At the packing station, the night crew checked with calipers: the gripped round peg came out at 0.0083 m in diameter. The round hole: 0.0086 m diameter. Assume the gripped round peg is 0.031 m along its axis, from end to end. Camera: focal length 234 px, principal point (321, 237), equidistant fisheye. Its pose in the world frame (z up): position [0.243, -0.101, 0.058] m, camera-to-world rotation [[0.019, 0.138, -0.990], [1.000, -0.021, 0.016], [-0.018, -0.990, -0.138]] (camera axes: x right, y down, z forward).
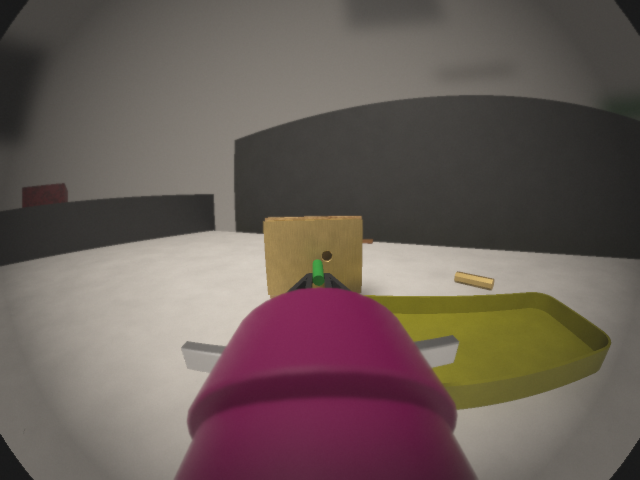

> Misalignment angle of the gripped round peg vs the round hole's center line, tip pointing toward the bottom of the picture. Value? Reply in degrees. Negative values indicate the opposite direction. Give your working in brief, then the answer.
Tip at (317, 264)
30 mm back along its center line: (318, 280)
If it were straight, that would be at (317, 274)
The difference has a component of 5.6 px toward the bottom of the picture
At about 1.35 px/mm, that's 5.6 / 1.35 = 4.1 mm
Its rear end leans asin(4.1 / 30) = 8° that way, so its tip points toward the top of the picture
=> -8

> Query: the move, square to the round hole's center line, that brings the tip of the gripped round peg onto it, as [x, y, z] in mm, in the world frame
[0.0, 8.0, 5.5]

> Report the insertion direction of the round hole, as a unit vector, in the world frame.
[-1.00, 0.00, 0.00]

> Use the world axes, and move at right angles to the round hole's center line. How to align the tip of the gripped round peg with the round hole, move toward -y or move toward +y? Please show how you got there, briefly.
Move to the right ≈ 7.9 mm, along [0.00, 1.00, -0.02]
Move toward the bottom of the picture ≈ -5.6 mm, along [0.00, -0.02, -1.00]
y: 7.9 × 1.0 + -5.6 × -0.02 = 8.0 mm
=> +y

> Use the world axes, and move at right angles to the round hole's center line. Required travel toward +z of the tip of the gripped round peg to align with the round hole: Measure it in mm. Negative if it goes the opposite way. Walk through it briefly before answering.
Move to the right ≈ 7.9 mm, along [0.00, 1.00, -0.02]
Move toward the bottom of the picture ≈ -5.6 mm, along [0.00, -0.02, -1.00]
z: 7.9 × -0.02 + -5.6 × -1.0 = 5.4 mm
=> 5.4

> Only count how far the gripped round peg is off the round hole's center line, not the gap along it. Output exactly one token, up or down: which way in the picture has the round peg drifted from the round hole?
down

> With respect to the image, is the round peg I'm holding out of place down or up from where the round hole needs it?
down

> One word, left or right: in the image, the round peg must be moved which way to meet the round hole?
right

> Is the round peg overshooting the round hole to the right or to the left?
left
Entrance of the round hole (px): (326, 256)
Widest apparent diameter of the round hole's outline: 10 px
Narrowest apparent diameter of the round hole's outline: 10 px
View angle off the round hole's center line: 13 degrees
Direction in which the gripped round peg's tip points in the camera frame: [-0.04, -0.27, 0.96]
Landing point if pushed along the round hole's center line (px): (317, 262)
